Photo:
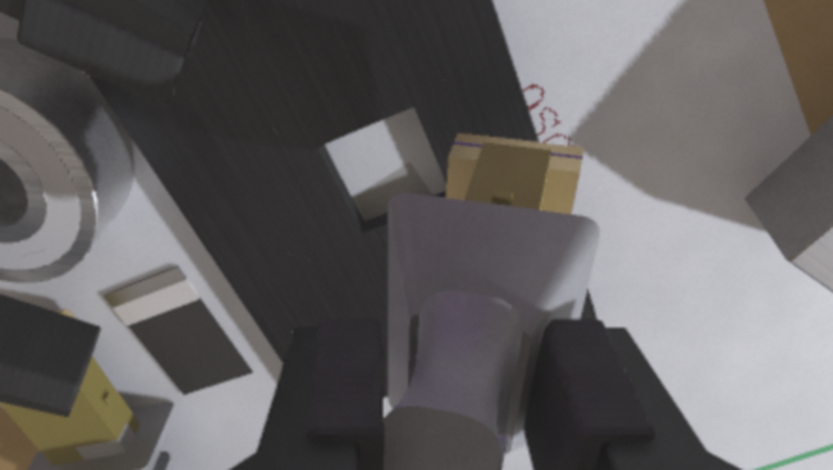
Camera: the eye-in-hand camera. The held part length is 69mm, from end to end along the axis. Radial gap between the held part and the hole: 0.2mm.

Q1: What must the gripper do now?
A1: Swing the held part's rear end 10.7 degrees right and 4.9 degrees toward the camera, pivoting on its tip. Turn it 24.9 degrees counterclockwise, as seen from its rear end. Move the held part 24.4 mm left and 5.9 mm away from the camera. Then slide it straight in.

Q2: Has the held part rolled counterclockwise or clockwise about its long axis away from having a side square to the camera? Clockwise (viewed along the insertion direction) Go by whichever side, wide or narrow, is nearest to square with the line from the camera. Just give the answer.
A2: counterclockwise
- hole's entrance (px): (386, 174)
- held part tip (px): (513, 191)
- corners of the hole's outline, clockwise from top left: (317, 147), (413, 107), (452, 199), (361, 233)
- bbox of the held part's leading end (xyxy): [454, 133, 580, 245]
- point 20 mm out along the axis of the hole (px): (378, 220)
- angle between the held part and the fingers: 17.4 degrees
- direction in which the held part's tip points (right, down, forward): [0.27, -0.68, 0.69]
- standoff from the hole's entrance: 20.5 mm
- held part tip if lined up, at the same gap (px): (378, 221)
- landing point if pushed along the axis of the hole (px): (506, 145)
